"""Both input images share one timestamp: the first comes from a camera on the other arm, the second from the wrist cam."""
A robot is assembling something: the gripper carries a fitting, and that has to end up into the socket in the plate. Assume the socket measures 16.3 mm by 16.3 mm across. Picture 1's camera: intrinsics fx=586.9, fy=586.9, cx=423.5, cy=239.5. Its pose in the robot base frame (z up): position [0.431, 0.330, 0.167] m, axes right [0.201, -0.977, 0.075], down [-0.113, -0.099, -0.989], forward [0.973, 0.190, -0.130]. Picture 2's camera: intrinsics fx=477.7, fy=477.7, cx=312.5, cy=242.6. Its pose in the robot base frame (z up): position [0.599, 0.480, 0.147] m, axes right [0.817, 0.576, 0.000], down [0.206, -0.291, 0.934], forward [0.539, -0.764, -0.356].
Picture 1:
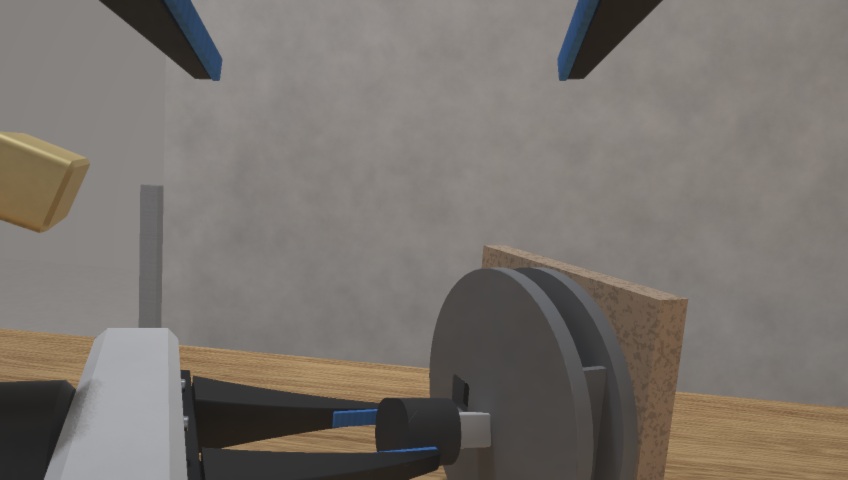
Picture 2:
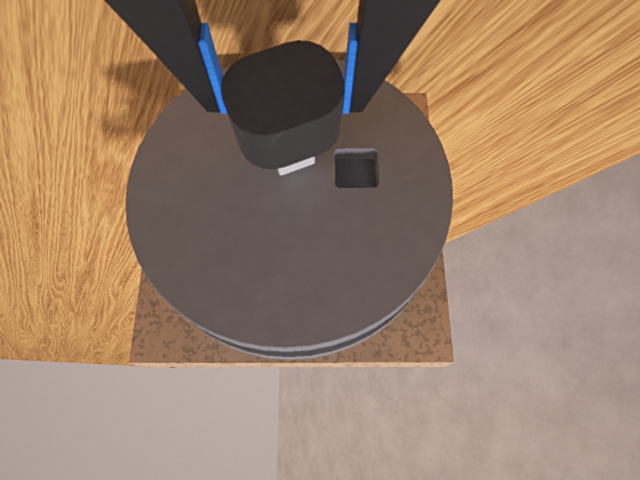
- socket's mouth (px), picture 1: [459, 395]
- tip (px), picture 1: [482, 429]
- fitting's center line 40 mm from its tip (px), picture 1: [401, 431]
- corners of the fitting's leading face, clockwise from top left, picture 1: [474, 412], [490, 414], [491, 446], [474, 443]
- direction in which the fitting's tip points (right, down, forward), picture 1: [0.90, 0.11, 0.43]
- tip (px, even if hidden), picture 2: [291, 154]
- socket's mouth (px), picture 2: [356, 168]
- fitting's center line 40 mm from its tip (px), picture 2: [283, 95]
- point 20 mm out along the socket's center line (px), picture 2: [360, 138]
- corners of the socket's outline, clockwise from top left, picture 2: [334, 149], [376, 149], [378, 187], [335, 187]
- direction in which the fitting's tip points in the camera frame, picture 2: [0.01, 0.26, 0.97]
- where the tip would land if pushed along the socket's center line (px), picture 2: [291, 155]
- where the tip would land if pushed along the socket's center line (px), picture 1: [484, 428]
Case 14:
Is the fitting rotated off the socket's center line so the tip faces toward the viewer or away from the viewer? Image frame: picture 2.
away
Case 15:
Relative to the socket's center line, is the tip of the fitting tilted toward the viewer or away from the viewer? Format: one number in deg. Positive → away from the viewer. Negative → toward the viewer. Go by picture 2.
+5.8
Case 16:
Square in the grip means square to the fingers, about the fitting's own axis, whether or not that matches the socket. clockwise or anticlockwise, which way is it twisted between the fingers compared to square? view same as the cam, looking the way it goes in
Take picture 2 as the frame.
anticlockwise
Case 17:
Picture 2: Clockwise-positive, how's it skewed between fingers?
-21.2°
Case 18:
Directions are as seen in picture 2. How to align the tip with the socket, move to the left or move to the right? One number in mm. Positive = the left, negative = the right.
-25
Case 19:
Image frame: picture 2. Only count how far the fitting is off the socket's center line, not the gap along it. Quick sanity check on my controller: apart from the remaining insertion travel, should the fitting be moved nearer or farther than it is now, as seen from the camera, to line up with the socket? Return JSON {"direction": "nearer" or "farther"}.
{"direction": "nearer"}
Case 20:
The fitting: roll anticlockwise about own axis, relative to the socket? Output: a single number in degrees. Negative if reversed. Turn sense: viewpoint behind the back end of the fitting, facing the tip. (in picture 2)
+21.1
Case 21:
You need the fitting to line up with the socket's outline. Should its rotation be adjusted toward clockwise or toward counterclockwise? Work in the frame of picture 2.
It should be adjusted toward clockwise.
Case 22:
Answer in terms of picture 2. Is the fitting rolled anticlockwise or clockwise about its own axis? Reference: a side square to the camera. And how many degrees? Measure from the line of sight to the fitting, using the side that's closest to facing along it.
anticlockwise, 13.8 deg
